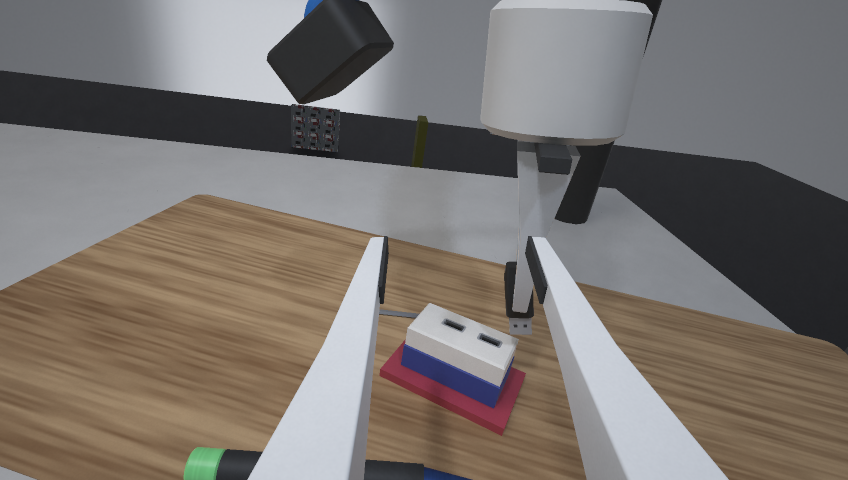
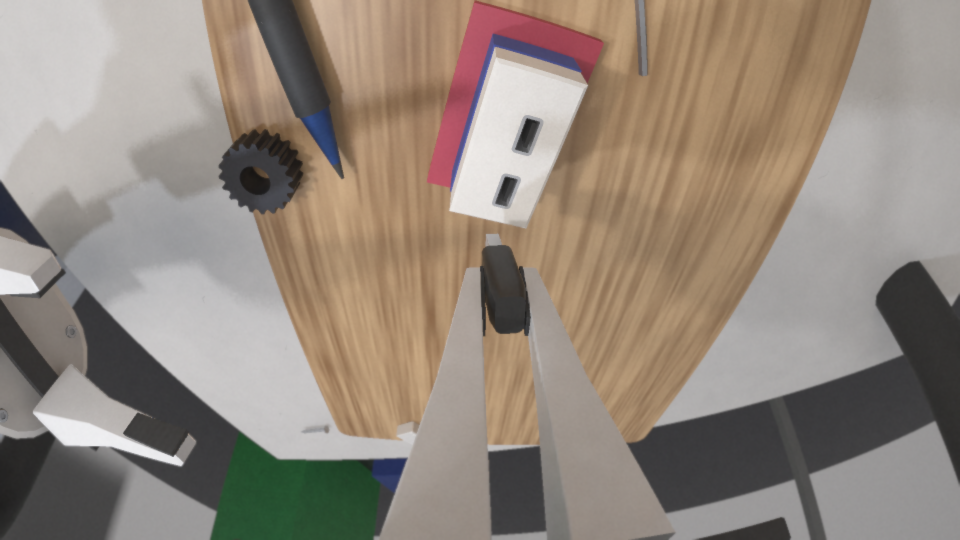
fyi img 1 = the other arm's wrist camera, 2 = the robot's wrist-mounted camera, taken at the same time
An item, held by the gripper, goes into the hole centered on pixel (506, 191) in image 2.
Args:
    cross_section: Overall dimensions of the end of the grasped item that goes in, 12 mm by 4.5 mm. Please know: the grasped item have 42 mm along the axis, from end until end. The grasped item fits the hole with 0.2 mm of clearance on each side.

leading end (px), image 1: (520, 332)
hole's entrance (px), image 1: (489, 340)
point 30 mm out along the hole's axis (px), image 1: (500, 298)
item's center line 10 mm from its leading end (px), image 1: (520, 317)
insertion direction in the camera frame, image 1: [-0.14, 0.87, 0.47]
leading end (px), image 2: (491, 249)
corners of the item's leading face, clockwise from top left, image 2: (485, 233), (498, 233), (497, 264), (485, 264)
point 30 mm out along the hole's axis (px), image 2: (510, 246)
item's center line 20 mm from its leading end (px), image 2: (499, 276)
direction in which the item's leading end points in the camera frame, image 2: [-0.07, -0.47, 0.88]
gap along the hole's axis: 14.2 mm
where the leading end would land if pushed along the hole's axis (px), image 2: (491, 224)
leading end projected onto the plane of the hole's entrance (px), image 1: (514, 351)
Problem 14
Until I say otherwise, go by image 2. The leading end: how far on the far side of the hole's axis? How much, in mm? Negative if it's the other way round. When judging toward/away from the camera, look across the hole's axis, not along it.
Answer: 14.4
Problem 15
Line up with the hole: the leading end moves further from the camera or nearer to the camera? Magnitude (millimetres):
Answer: 14.4 mm nearer
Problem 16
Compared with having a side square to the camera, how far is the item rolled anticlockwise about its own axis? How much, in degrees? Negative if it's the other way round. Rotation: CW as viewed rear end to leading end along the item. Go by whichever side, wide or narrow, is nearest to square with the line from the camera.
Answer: -15
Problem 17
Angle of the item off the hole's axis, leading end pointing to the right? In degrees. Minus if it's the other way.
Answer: -7
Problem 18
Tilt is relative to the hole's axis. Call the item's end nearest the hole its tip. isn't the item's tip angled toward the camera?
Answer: no
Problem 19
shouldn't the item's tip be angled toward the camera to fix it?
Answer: yes
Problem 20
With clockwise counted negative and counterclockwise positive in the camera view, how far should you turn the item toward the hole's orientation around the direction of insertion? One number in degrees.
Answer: -15°
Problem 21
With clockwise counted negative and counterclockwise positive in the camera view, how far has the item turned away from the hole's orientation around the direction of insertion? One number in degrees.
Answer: +15°
